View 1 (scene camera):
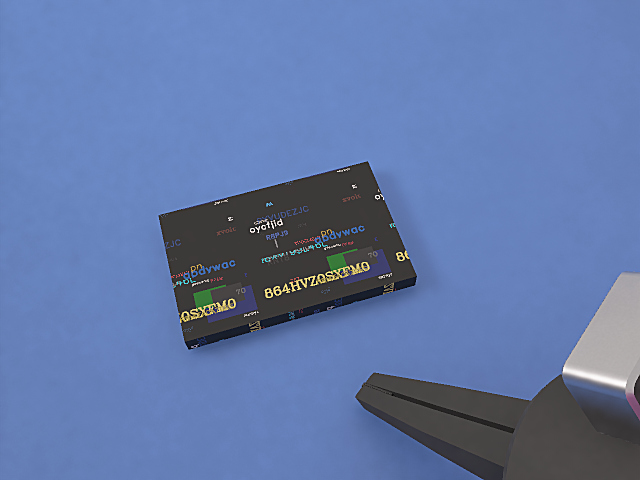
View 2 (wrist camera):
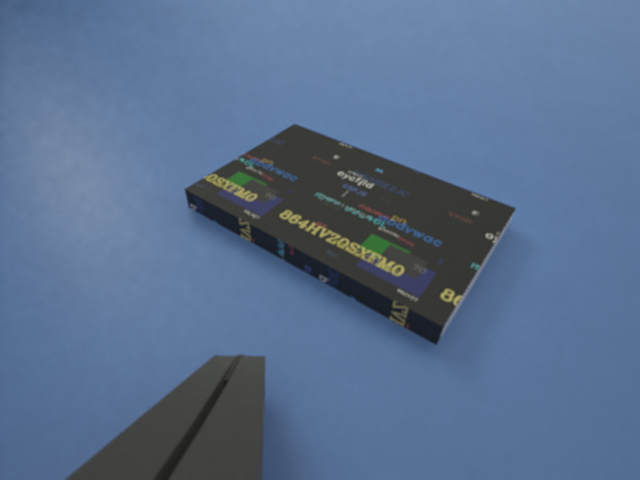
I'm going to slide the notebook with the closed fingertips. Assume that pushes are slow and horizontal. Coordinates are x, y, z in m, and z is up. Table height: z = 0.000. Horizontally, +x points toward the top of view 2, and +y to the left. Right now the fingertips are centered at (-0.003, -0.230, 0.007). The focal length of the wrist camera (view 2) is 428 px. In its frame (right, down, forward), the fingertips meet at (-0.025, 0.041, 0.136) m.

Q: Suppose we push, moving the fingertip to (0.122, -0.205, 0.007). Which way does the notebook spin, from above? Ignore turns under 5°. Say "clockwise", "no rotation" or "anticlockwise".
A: clockwise
